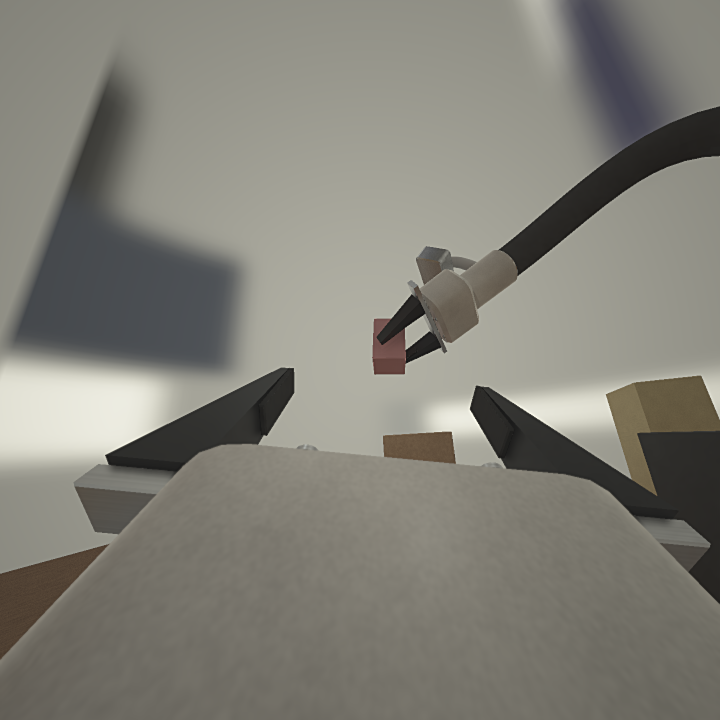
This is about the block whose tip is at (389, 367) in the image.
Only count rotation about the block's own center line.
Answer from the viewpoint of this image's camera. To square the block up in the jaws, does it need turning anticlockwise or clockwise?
anticlockwise
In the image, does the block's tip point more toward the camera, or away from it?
toward
